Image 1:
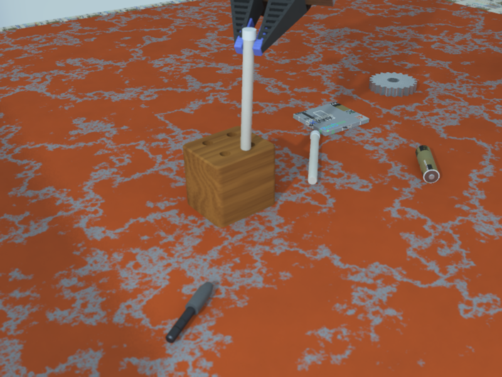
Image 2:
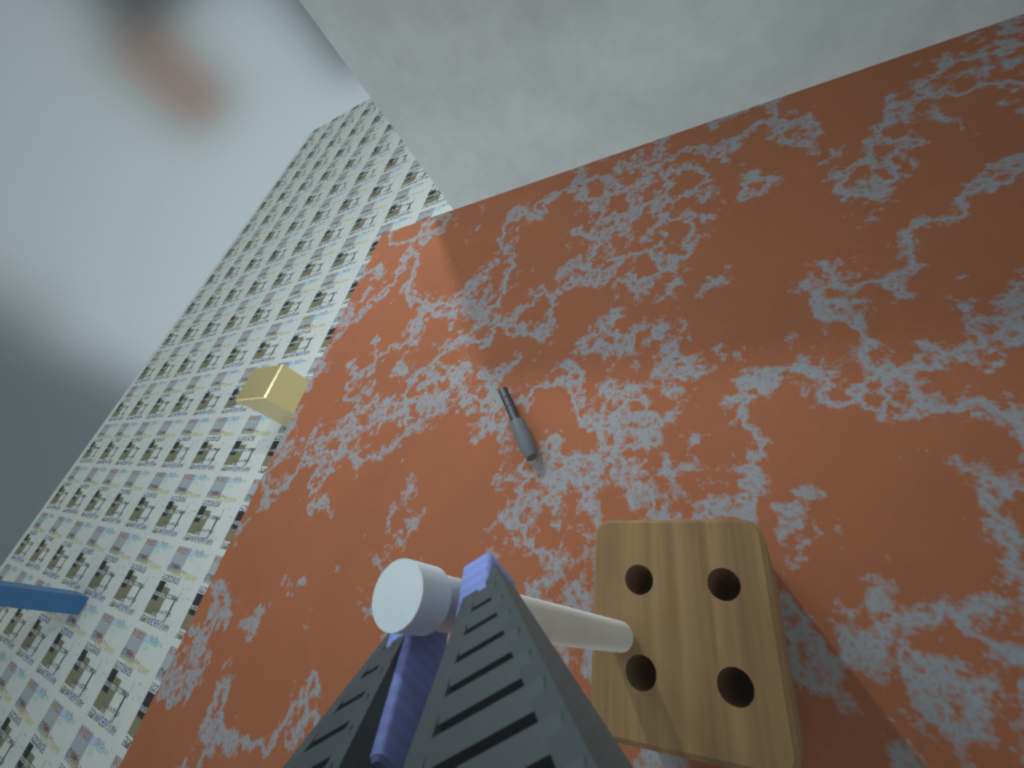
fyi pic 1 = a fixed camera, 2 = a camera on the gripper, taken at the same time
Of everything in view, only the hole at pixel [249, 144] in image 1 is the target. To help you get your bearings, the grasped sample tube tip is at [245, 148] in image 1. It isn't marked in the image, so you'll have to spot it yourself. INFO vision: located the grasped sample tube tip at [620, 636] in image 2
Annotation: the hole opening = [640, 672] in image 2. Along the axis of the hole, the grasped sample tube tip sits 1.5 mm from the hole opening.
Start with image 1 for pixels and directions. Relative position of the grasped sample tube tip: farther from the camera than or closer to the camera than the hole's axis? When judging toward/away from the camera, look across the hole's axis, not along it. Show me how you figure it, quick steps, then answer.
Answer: Image 1: tip at [245, 148], hole at [249, 144]
Image 2: tip at [620, 636], hole at [640, 672]
Let g be the gap along the axis, d the offset away from image 1's camera, and s the offset to the right in image 1
s ≈ -3.4 mm
In image 1 it looks -3.0 mm out along the axis: 0.89 g + 0.45 d = -3.0
In image 2 it looks 5.6 mm out along the axis: 0.26 g - 0.76 d + 0.59 s = 5.6
Solving: g = 1.4 mm, d = -9.5 mm
Final answer: Closer
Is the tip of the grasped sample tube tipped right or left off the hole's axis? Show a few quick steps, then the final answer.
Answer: Tip at [245, 148]
50 mm back along its center line: [247, 90]
If it were straight, that would be at [244, 90]
The difference has a component of 3.2 px right
At about 1.3 px/mm, that's 3.2 / 1.3 = 2.5 mm
Its rear end leans asin(2.5 / 50) = 3° that way, so its tip points left
Final answer: Left
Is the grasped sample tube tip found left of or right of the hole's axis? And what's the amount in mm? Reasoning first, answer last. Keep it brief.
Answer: Tip at [245, 148], hole at [249, 144]
Gap along the axis ≈ 1.5 mm
Pushed straight in, it lands at [245, 150]
Its miss has a component of 4.1 px left
Scale that way ≈ 1.22 px/mm
Offset = 4.1 / 1.22 = 3.4 mm
Final answer: 3.4 mm left
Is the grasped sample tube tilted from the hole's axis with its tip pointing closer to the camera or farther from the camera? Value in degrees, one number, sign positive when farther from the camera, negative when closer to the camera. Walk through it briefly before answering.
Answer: If it were straight, the grasped sample tube would be seen about 63° from end-on
It's seen about 62° from end-on
Its rear end leans 63 - 62 = 1° closer to the camera, so its tip points farther from the camera
Final answer: 1
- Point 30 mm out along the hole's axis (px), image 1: [249, 111]
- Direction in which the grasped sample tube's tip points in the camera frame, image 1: [-0.03, 0.85, 0.53]
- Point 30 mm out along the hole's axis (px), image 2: [607, 668]
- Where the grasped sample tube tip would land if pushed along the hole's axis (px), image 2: [622, 637]
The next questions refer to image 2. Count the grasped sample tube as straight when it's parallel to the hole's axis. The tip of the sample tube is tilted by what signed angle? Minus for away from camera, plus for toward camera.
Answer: +2°
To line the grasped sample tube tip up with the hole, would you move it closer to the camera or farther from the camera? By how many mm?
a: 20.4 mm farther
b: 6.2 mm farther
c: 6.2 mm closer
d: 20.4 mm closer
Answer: c
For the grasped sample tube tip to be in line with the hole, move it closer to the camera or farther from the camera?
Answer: Closer
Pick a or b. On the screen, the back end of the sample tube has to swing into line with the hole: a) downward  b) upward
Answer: b
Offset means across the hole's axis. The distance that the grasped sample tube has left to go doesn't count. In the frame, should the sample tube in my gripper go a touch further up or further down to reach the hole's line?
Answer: down
